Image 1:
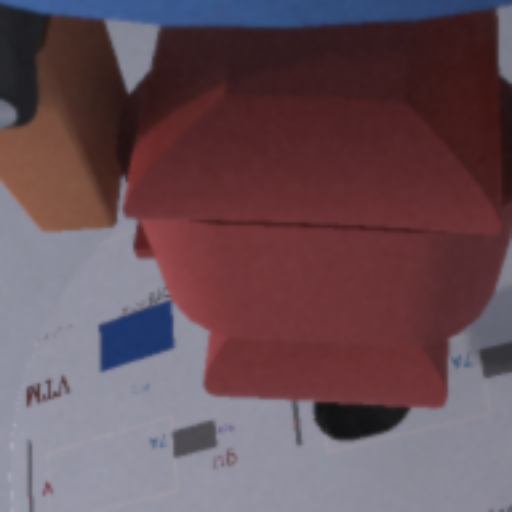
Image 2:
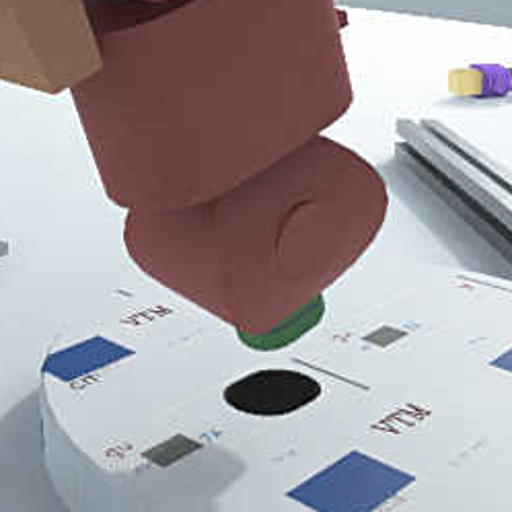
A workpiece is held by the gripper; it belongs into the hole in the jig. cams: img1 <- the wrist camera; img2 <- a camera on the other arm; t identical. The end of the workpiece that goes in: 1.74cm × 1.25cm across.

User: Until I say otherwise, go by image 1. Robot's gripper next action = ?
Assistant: Swing the workpiece's tail end 20° left, pivoting on its tip. Roll it 11° counterclockwise, as seen from its tail end. Shift the workpiece 1.7 mm down in the image. Then slide it straight in.

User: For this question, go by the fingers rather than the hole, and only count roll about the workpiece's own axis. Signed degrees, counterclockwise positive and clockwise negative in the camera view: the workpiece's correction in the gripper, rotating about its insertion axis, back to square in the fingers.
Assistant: 3°
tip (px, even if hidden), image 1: (333, 364)
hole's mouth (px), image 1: (362, 399)
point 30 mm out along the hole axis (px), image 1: (299, 338)
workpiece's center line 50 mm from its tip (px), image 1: (327, 212)
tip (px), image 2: (281, 322)
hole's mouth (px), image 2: (272, 391)
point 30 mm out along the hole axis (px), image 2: (276, 238)
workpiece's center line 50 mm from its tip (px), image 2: (212, 77)
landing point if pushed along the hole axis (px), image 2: (279, 394)
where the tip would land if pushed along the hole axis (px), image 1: (360, 391)

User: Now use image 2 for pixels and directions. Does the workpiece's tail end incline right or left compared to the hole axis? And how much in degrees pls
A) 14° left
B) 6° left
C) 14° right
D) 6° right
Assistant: A
